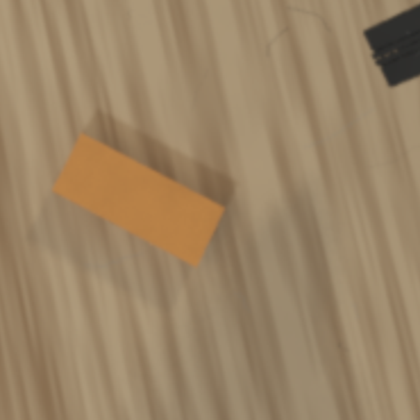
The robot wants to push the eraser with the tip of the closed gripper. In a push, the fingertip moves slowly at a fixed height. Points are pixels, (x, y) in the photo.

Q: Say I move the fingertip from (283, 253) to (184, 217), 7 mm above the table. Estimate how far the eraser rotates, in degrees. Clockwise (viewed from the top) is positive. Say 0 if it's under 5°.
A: 0
